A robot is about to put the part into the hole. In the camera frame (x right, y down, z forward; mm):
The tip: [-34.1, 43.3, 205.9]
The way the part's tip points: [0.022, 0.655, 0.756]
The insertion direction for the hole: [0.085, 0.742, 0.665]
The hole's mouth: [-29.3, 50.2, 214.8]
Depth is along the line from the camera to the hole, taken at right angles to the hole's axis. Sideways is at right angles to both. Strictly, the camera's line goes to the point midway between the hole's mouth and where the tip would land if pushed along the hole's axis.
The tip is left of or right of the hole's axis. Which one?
left

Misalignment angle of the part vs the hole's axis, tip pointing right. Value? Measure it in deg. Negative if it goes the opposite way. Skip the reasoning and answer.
-1

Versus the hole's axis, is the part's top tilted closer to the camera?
yes

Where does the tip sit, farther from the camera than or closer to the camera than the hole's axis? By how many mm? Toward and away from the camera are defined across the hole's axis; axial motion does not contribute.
0.5 mm closer
